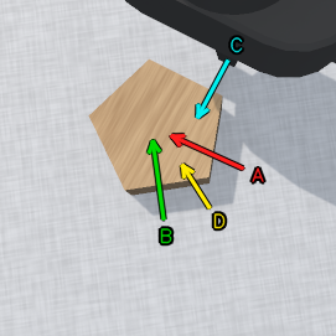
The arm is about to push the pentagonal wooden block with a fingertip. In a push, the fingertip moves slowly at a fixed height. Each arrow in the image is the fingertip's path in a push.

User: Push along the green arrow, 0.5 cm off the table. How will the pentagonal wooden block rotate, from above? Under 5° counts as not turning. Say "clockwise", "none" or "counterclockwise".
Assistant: clockwise
